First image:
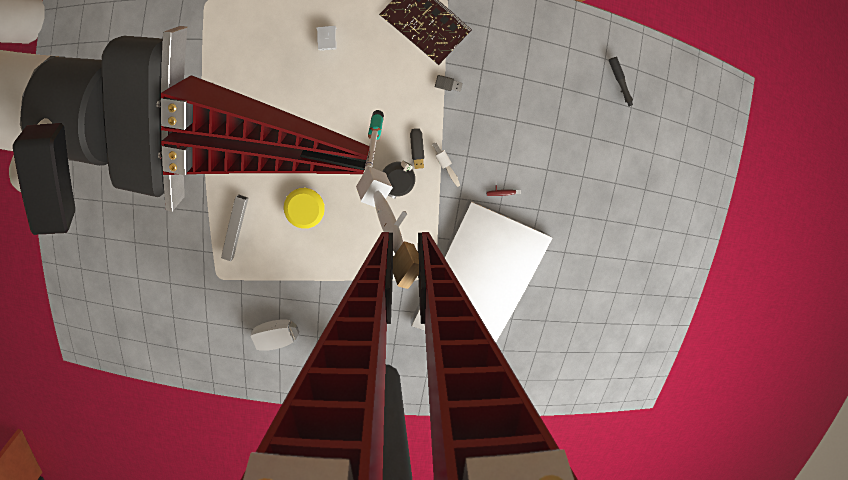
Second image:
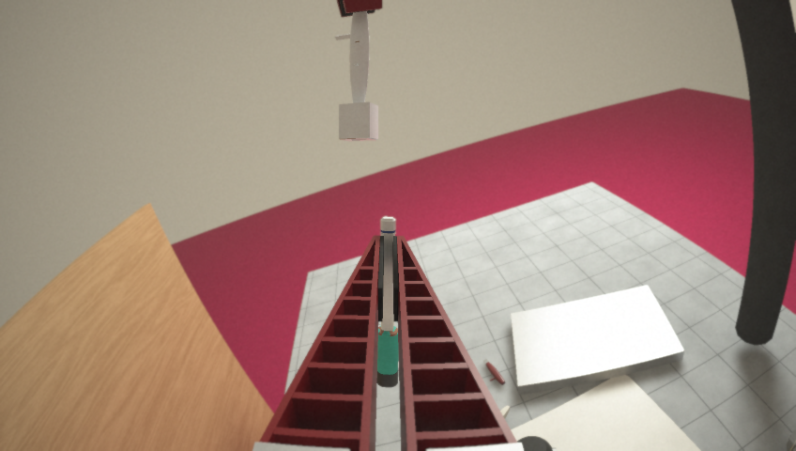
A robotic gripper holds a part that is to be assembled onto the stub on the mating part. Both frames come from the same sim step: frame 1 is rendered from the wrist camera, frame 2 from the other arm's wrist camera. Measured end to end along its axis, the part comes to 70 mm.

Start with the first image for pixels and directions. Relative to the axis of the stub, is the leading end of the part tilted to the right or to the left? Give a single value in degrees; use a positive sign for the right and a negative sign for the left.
-16
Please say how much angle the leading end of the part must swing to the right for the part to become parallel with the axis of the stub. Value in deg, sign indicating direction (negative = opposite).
16
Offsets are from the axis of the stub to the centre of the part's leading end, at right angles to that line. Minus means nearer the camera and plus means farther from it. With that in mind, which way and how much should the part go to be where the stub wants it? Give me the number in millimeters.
+11.6 mm
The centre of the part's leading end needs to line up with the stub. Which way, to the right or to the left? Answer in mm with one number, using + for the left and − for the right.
2.2
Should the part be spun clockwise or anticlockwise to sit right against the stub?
anticlockwise
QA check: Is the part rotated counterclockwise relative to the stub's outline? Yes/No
No
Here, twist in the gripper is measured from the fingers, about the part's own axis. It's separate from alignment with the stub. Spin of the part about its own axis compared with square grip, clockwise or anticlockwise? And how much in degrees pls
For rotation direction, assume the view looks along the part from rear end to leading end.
Clockwise, 32°
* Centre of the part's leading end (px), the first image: (370, 180)
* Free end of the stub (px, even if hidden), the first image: (367, 171)
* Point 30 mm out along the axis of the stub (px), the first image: (363, 197)
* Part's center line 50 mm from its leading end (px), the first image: (396, 242)
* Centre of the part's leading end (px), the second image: (358, 139)
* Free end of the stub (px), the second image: (388, 217)
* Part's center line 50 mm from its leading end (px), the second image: (359, 18)
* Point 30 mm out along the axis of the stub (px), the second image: (388, 145)
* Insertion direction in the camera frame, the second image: [-0.02, 0.92, 0.40]
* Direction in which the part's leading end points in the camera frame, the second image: [0.00, 0.99, 0.14]
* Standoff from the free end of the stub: 31.7 mm
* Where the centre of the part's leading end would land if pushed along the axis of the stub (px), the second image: (359, 216)
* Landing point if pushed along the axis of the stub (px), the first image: (374, 153)
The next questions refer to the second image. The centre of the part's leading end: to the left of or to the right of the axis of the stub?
Left
